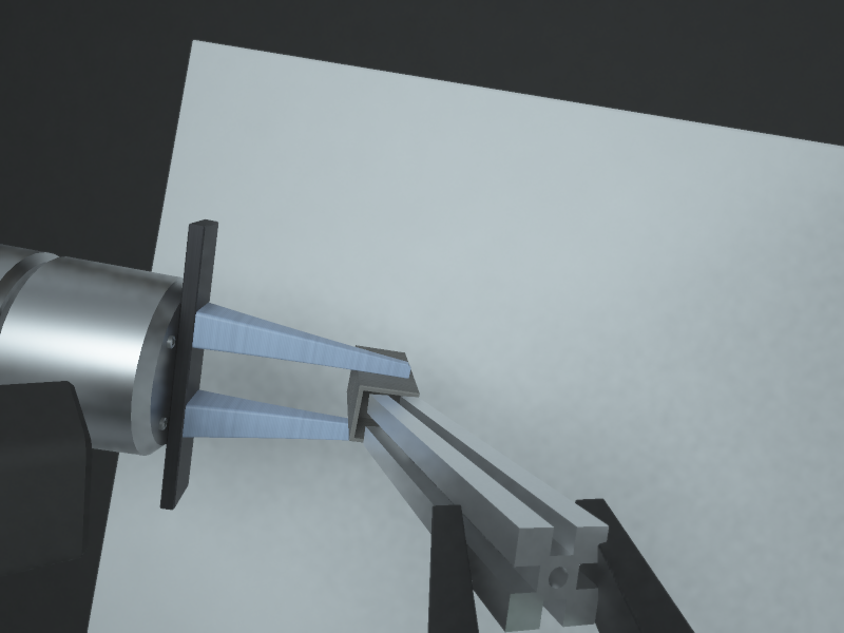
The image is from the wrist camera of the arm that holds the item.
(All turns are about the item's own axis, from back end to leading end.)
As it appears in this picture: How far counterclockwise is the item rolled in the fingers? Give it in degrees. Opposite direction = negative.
-10
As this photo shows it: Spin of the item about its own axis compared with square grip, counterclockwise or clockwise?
Clockwise
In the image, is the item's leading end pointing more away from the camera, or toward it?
Away
